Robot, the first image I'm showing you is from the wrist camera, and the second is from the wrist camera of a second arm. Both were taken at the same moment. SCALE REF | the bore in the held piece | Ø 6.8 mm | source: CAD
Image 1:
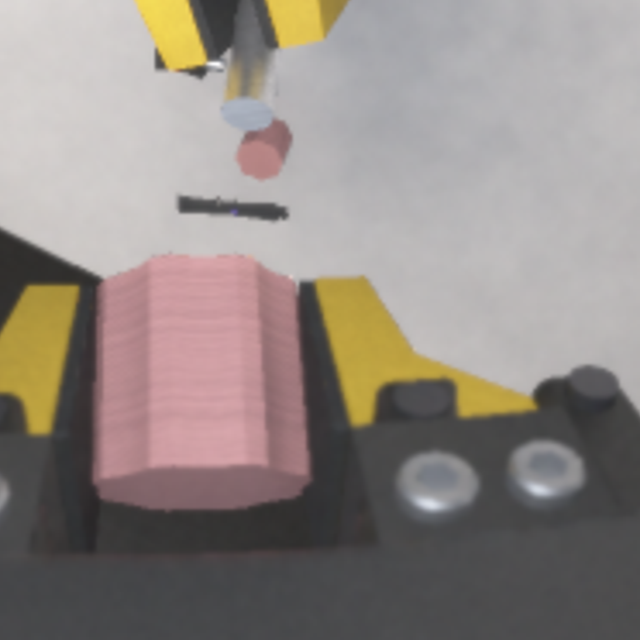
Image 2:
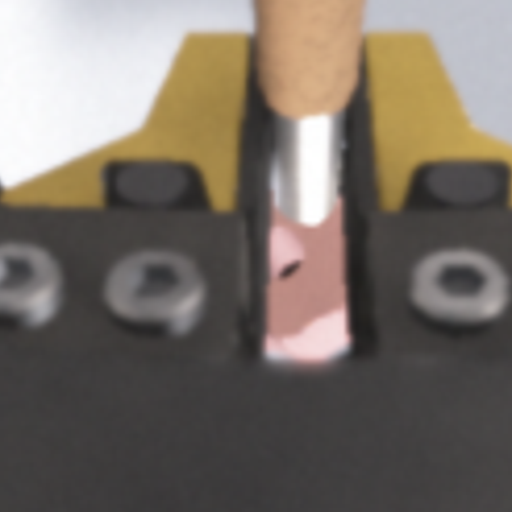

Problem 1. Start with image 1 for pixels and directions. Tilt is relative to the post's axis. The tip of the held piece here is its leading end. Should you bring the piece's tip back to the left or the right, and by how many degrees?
The right, 10°
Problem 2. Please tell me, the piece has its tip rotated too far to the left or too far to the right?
Too far to the left.
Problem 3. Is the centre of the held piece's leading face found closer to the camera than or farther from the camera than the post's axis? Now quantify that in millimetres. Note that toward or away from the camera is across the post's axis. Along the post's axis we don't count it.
Farther, 3 mm
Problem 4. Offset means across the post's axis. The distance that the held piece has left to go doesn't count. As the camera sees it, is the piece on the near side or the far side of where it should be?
the far side
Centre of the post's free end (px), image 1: [247, 114]
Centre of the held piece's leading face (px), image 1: [196, 298]
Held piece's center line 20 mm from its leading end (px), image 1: [202, 477]
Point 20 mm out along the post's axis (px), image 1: [225, 260]
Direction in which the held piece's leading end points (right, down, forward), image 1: [-0.02, -0.84, 0.54]
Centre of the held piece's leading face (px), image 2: [277, 253]
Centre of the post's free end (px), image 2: [305, 194]
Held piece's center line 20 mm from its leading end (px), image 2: [302, 285]
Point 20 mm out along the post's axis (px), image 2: [304, 252]
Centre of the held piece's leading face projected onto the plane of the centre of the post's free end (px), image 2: [272, 184]
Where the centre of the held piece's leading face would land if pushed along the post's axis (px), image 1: [225, 123]
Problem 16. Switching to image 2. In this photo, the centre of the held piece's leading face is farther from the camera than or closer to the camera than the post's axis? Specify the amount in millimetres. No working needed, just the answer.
Farther, 1 mm
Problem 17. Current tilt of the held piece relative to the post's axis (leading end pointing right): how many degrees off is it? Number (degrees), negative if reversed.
-9
